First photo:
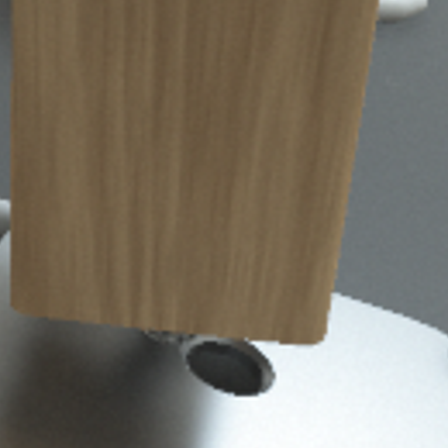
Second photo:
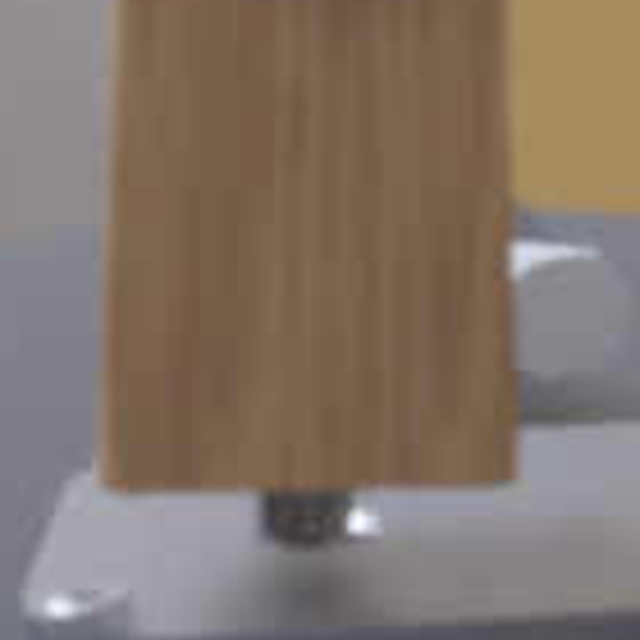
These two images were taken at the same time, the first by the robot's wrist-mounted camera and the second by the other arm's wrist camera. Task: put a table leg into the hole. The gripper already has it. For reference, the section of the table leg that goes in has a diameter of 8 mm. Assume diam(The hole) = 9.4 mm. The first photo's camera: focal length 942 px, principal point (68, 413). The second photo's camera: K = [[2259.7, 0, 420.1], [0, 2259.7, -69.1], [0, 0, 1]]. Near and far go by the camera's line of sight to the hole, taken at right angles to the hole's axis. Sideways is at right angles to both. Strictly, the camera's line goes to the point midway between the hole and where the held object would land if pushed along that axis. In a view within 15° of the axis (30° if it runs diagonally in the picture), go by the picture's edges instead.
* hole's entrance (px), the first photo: (228, 362)
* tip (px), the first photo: (172, 324)
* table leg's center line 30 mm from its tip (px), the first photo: (193, 64)
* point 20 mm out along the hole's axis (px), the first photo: (300, 214)
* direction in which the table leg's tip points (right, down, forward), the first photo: [0.01, 0.73, 0.68]
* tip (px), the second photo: (304, 528)
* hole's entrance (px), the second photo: (315, 529)
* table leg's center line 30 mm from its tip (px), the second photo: (306, 164)
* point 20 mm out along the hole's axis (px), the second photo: (304, 284)
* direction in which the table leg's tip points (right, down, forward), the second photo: [-0.02, 0.98, 0.22]
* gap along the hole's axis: 1.9 mm
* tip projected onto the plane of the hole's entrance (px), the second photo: (305, 552)
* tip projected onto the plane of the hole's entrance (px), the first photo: (167, 336)
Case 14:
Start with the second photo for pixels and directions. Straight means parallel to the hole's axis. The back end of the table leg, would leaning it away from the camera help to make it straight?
Yes
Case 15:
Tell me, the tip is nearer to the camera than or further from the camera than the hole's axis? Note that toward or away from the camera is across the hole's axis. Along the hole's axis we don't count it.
nearer
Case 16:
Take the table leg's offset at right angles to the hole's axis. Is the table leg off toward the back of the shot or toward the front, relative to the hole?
Toward the front
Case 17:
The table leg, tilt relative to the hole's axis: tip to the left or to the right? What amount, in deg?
left, 2.6°
